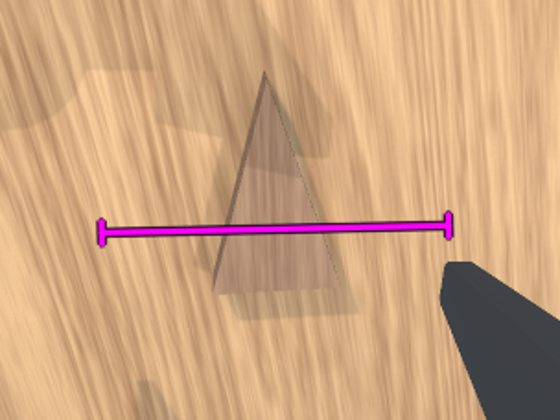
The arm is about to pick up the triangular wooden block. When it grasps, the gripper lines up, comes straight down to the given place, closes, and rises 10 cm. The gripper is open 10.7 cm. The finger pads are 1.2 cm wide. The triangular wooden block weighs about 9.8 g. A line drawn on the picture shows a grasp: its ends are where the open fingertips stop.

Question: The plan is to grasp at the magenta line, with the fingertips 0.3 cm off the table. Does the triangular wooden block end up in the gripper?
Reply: Yes
